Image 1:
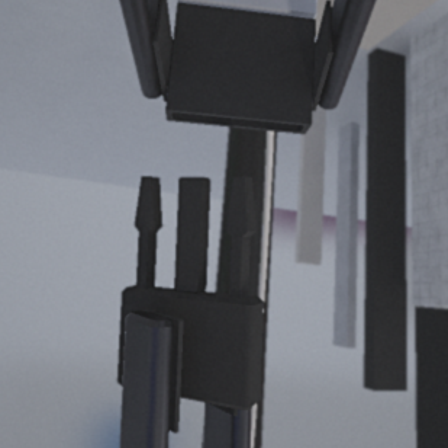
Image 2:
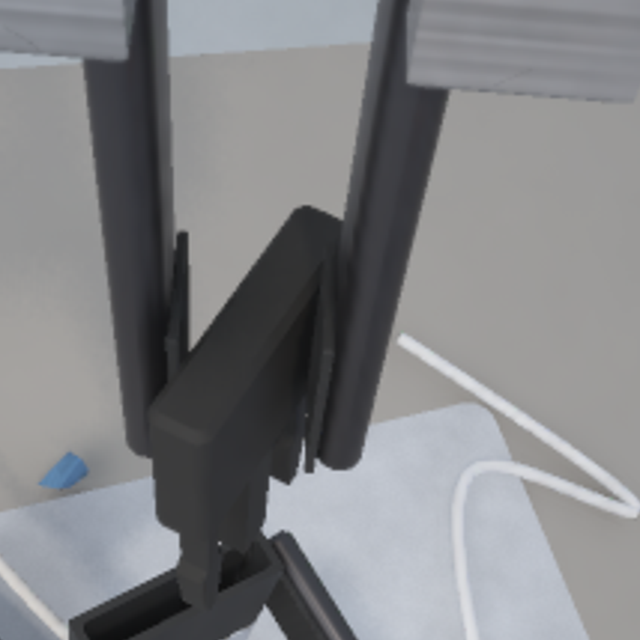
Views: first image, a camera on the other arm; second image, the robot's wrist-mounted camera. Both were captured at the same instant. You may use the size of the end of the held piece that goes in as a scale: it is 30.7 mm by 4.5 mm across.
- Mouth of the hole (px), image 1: (238, 122)
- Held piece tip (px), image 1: (195, 177)
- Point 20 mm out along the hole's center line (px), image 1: (232, 204)
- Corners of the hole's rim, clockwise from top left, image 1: (171, 112), (305, 125), (300, 132), (172, 119)
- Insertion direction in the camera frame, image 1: [0.07, -0.97, 0.23]
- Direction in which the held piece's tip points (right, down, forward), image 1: [0.03, -1.00, 0.08]
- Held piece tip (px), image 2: (241, 533)
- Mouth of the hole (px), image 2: (179, 594)
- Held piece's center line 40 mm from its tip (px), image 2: (252, 365)
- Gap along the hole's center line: 14.2 mm
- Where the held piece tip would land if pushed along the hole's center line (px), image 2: (228, 567)
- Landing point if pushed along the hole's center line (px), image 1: (200, 119)

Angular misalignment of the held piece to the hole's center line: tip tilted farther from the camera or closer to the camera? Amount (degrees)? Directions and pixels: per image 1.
Closer, 9 deg

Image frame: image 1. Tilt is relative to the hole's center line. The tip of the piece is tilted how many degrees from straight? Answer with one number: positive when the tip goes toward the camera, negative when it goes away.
+9°

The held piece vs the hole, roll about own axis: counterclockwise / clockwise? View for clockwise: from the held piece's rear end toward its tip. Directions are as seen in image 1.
Counterclockwise

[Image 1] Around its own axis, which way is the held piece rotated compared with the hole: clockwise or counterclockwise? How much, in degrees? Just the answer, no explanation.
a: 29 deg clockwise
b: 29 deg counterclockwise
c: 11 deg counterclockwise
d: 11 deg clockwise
b

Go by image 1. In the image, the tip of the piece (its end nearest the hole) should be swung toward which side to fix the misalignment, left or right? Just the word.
right

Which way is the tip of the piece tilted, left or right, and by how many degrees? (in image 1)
Left, 3 degrees

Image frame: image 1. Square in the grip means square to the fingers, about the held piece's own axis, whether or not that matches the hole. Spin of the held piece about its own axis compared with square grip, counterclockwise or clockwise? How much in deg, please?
Clockwise, 26 deg

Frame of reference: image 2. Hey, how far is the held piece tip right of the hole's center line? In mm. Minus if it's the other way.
5.9

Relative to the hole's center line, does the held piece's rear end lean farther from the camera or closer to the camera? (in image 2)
Farther
